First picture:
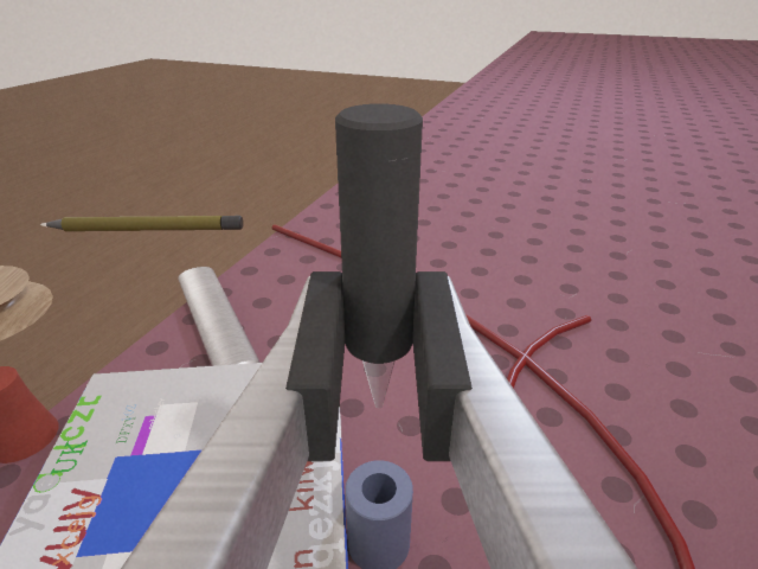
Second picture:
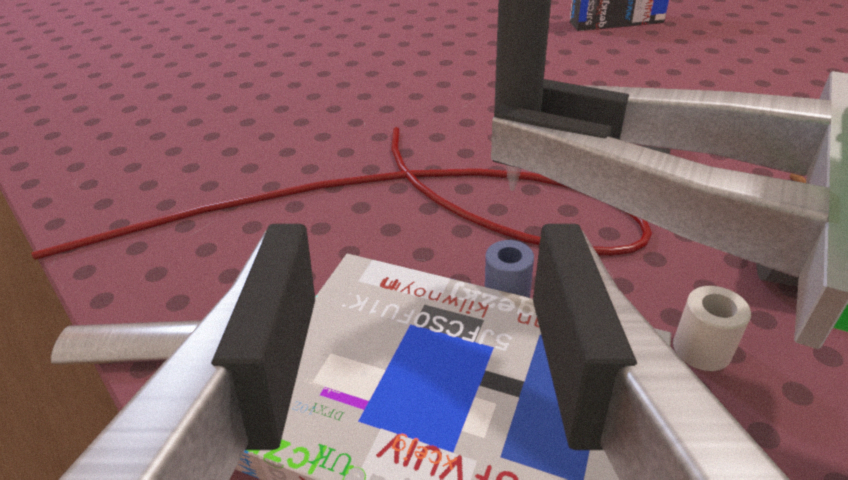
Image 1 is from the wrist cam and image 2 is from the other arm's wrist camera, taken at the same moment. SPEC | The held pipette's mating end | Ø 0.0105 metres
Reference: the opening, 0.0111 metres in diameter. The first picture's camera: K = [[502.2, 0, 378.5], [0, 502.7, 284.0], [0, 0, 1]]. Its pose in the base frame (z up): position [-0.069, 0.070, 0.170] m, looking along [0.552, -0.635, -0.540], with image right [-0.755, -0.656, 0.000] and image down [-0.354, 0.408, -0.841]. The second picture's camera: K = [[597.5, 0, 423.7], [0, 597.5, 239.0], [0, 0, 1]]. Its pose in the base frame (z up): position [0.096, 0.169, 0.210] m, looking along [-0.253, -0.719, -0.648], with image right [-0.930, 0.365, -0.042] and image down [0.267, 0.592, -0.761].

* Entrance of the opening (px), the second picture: (509, 255)
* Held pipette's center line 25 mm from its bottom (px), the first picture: (378, 334)
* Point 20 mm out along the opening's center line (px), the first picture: (379, 445)
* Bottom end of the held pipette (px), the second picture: (512, 189)
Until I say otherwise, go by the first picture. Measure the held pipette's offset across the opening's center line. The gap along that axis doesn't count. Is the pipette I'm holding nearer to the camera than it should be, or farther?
It's farther than it should be.
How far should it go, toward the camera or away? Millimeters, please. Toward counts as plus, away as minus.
+0.8 mm
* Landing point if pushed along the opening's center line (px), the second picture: (508, 254)
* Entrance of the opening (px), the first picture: (379, 488)
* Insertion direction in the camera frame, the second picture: [0.04, 0.76, 0.65]
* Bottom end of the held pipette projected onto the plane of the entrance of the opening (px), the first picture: (378, 485)
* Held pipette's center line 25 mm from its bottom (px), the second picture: (515, 135)
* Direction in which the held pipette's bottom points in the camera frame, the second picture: [0.04, 0.76, 0.65]
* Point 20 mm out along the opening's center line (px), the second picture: (512, 220)
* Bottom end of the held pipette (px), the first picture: (378, 405)
